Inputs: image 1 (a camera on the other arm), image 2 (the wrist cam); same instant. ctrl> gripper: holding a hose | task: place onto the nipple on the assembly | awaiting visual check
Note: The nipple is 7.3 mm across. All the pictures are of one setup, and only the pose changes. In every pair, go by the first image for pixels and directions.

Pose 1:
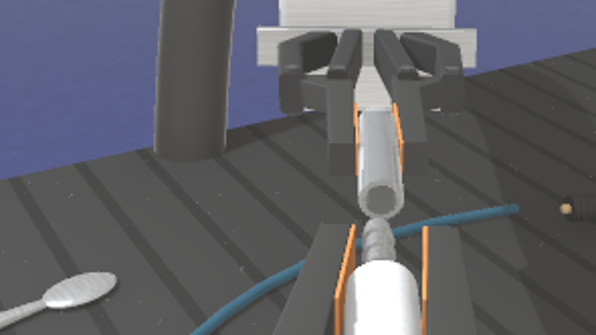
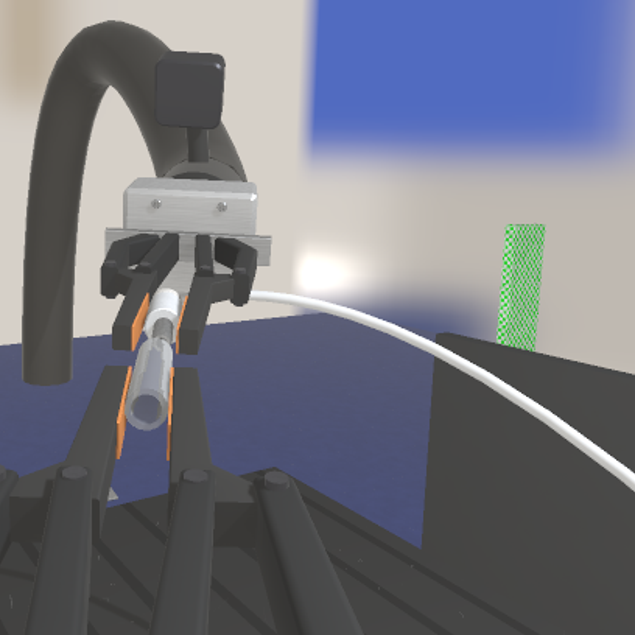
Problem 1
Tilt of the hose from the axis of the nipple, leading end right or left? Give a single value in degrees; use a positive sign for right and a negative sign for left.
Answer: -0.5
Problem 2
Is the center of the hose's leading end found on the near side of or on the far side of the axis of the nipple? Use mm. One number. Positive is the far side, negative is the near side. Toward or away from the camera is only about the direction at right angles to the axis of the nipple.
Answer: +0.2
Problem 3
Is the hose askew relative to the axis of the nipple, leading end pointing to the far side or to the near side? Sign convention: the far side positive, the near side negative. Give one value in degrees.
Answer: -1.0
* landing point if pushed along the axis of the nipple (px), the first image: (383, 229)

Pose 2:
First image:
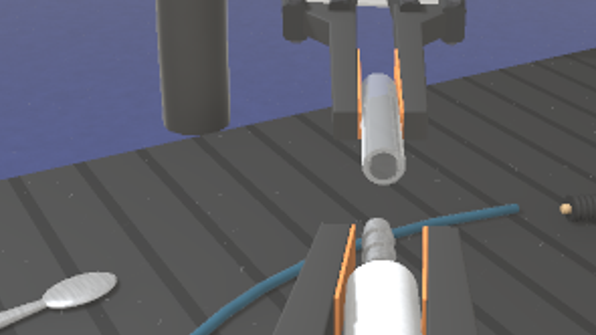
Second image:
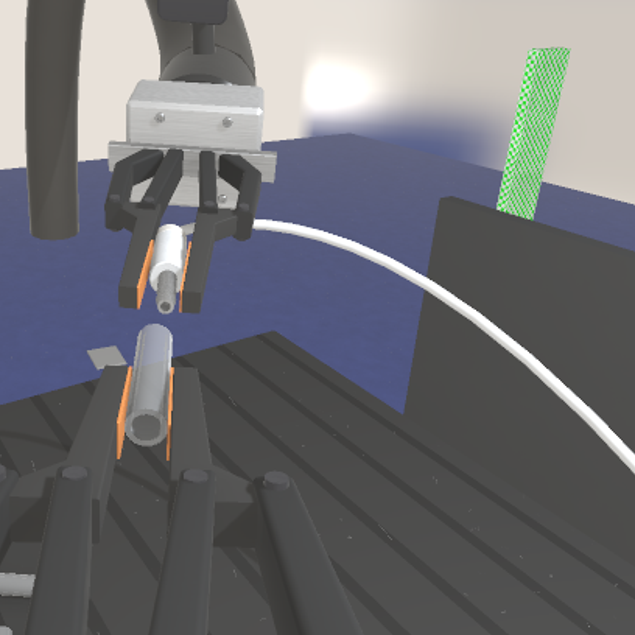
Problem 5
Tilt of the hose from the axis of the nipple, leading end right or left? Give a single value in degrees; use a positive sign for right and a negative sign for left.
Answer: -0.4
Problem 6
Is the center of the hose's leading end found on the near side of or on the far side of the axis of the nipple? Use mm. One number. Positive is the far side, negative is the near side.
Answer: -2.0
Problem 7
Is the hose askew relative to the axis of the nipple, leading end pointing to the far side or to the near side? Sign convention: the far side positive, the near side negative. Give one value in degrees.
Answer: +2.3
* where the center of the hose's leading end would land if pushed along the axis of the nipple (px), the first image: (388, 220)

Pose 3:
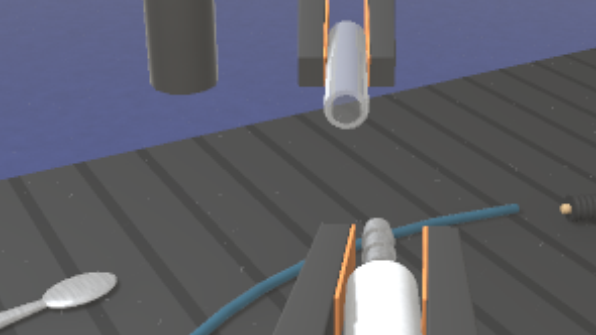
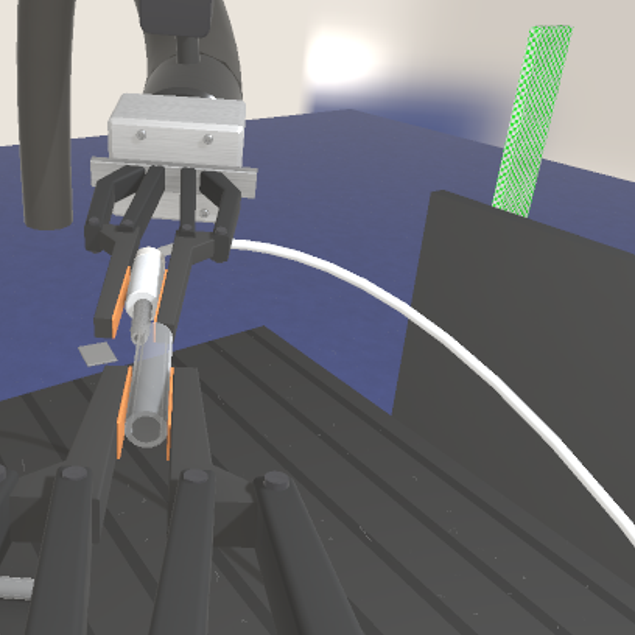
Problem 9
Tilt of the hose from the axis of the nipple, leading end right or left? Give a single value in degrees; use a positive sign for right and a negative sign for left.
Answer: -0.3
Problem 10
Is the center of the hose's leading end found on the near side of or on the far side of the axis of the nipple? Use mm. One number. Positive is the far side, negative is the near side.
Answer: -17.6
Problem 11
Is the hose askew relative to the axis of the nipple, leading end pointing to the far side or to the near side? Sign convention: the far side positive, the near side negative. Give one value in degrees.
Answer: +3.1
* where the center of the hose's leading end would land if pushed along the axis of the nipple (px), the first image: (346, 158)

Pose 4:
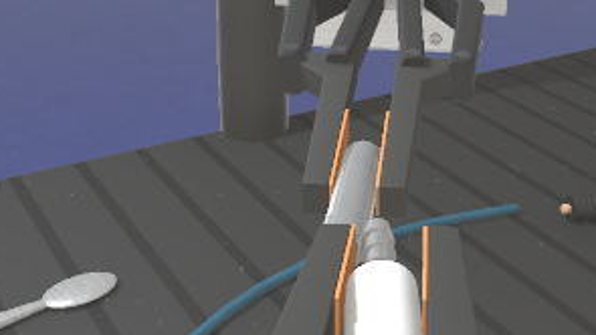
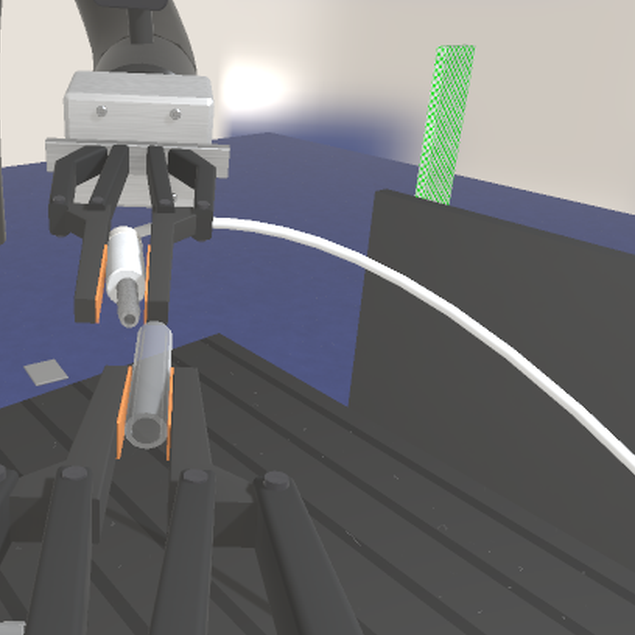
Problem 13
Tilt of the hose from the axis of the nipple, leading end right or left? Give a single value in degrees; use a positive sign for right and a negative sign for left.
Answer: -6.7
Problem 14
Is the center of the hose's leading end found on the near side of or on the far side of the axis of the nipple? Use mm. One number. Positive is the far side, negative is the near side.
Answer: +5.3
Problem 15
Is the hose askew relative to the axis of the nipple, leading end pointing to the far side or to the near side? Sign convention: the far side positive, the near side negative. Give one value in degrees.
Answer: -0.6
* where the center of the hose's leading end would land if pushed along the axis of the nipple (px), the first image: (341, 251)

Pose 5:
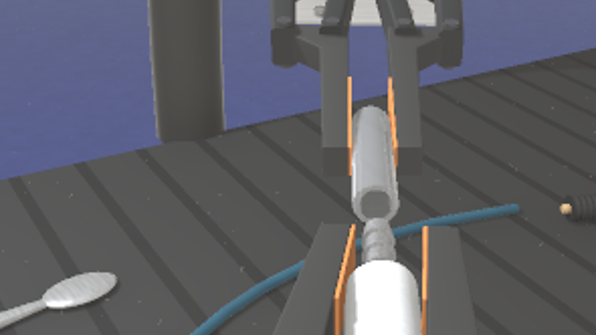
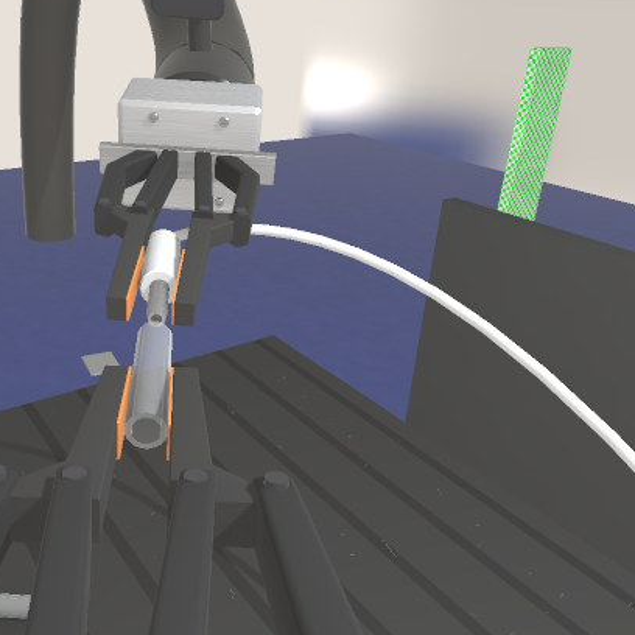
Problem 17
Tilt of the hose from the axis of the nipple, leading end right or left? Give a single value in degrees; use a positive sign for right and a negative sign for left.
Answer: 0.0
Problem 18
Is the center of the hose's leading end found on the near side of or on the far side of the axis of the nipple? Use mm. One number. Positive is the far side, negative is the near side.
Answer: 0.0
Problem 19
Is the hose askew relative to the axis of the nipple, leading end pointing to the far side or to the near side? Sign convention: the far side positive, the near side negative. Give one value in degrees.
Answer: 0.0
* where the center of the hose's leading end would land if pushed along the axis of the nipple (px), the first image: (377, 229)

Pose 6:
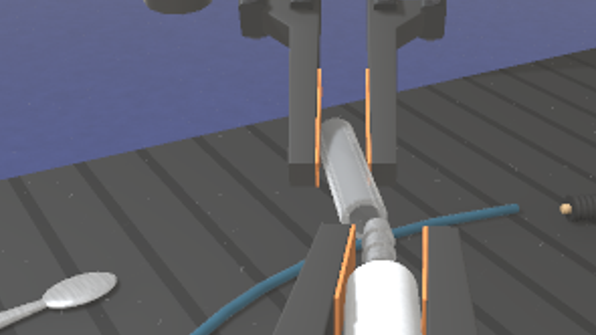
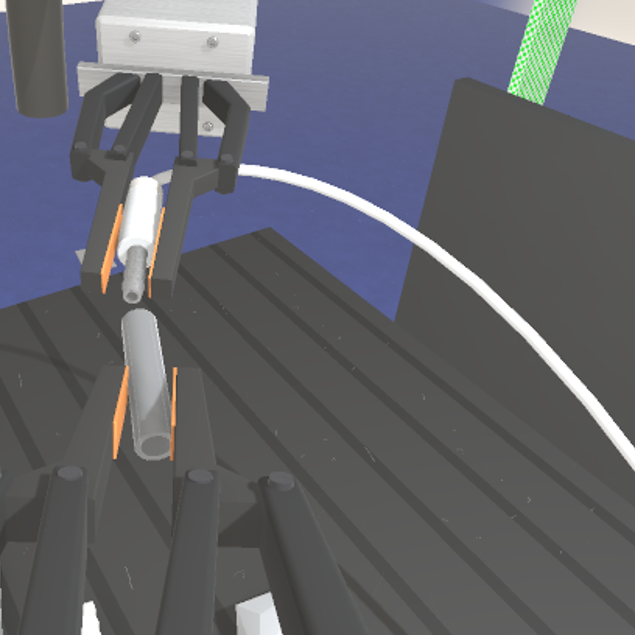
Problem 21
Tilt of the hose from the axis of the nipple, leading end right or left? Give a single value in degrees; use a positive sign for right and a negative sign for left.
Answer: +8.8
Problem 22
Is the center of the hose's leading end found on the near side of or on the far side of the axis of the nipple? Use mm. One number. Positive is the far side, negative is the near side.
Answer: +2.4
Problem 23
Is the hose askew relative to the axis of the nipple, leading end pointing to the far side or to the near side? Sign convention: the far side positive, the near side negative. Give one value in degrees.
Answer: +0.5
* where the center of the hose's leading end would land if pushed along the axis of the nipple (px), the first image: (365, 239)
